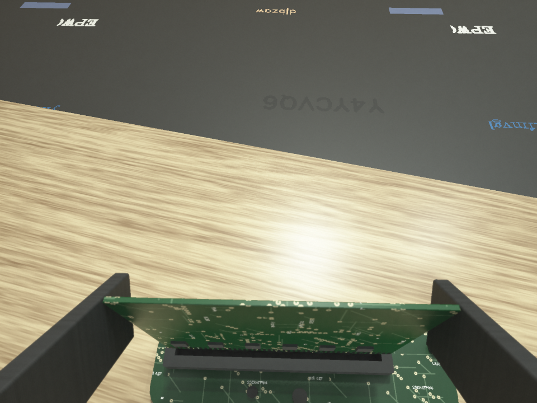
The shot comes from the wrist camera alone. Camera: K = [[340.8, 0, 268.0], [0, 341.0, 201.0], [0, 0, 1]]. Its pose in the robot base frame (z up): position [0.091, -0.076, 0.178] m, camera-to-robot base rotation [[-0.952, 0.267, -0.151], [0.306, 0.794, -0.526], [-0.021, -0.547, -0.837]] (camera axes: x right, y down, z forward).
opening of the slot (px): (277, 354)
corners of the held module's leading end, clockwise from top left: (174, 344), (383, 350), (384, 354), (173, 348)
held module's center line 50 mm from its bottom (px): (278, 317)
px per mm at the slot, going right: 2.2
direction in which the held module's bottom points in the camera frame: [0.02, 0.55, 0.84]
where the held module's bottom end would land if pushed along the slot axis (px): (277, 355)
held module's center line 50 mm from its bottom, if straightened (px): (278, 317)
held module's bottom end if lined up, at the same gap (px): (277, 348)
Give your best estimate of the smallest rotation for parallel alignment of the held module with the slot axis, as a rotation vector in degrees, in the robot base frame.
[0, 0, 0]
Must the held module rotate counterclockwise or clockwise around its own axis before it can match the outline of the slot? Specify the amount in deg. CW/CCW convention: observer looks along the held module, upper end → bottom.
0.0°
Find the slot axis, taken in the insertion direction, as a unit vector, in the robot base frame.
[0.00, 0.00, -1.00]
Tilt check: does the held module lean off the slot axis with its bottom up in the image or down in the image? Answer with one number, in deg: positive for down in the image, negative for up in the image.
-0.1
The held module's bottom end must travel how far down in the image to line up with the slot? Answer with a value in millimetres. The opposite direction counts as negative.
-0.4
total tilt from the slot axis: 0.1°
